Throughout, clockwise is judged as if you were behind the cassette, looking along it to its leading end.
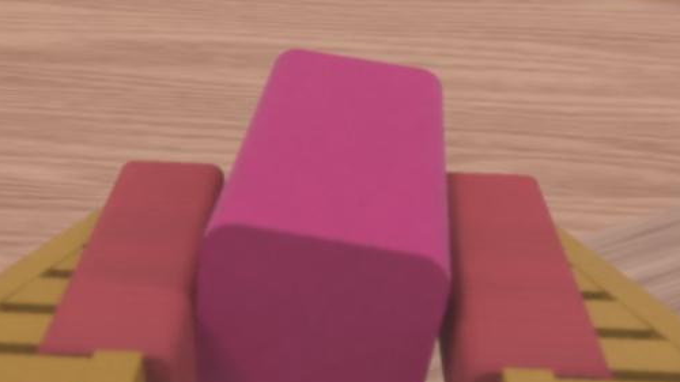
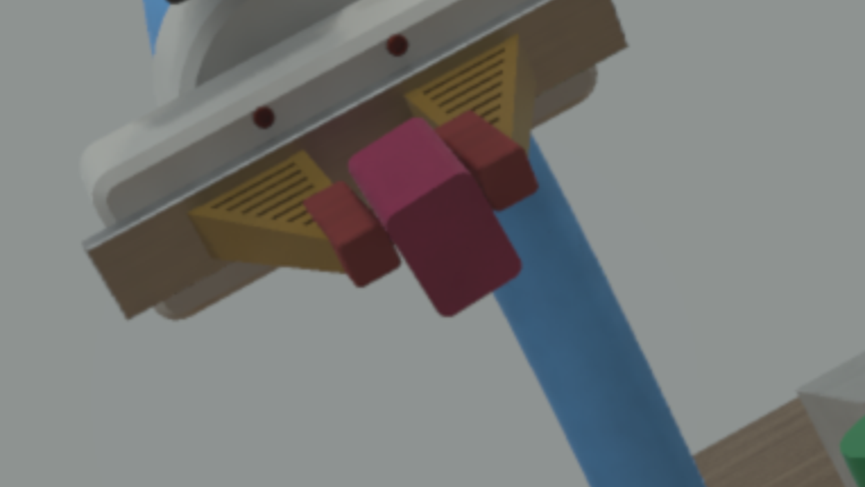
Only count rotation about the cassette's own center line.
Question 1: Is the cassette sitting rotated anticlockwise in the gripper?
no
